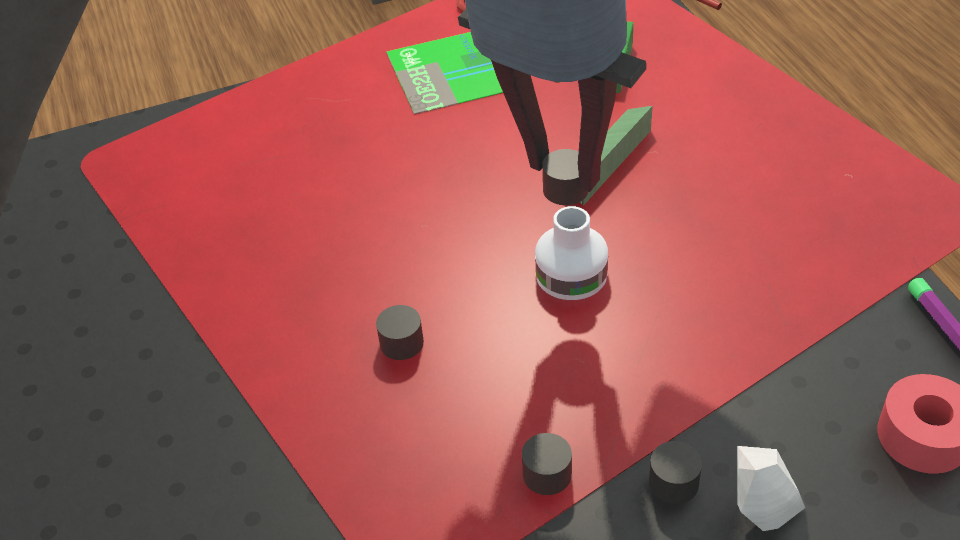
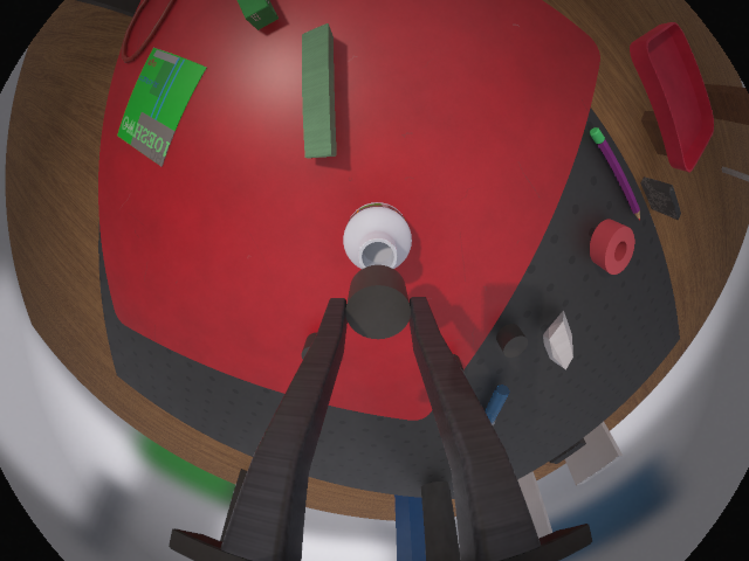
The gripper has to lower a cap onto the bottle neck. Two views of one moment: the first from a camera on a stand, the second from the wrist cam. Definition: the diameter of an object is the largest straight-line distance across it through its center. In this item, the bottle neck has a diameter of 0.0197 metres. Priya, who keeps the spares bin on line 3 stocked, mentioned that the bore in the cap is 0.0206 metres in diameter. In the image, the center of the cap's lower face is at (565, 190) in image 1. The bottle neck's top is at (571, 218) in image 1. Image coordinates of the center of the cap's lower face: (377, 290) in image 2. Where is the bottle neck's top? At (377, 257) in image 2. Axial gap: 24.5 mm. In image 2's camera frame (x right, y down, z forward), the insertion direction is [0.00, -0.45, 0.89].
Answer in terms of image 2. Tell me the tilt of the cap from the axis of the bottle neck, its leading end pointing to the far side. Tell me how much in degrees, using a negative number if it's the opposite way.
0
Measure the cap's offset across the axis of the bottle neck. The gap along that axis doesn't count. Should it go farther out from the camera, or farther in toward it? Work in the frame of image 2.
Farther in toward the camera, 5.2 mm.
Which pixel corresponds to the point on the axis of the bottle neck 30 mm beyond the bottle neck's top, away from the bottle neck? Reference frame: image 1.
(571, 176)
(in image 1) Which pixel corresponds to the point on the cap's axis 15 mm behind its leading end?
(565, 168)
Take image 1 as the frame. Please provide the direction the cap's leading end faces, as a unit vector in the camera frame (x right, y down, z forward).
[0.06, 0.69, 0.72]
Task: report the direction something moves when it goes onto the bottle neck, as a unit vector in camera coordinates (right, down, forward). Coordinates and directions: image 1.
[0.06, 0.69, 0.72]
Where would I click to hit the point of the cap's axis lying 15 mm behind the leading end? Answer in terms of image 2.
(378, 309)
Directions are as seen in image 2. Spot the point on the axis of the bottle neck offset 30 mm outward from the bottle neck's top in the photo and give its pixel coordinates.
(378, 285)
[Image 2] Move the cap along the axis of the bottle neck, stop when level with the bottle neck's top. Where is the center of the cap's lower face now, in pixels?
(377, 266)
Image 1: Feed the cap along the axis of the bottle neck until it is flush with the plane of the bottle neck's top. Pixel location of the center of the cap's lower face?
(565, 224)
